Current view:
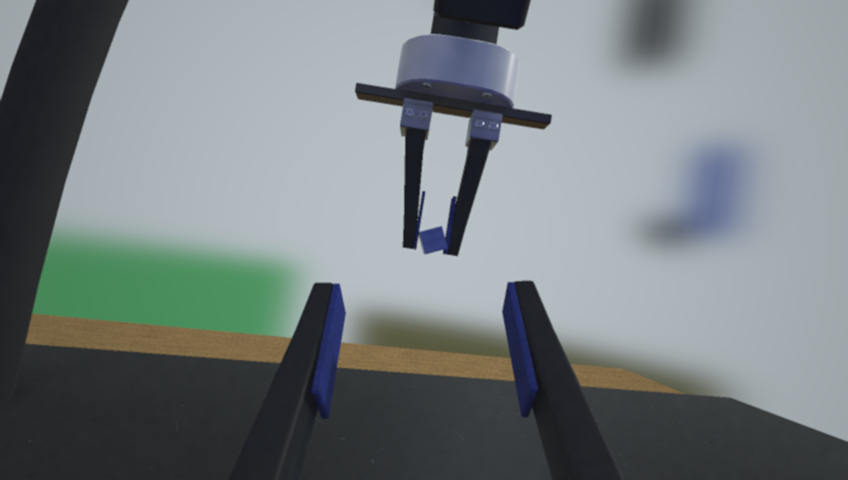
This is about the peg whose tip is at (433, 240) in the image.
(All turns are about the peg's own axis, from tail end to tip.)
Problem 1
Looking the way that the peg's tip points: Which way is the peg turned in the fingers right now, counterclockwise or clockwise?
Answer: clockwise
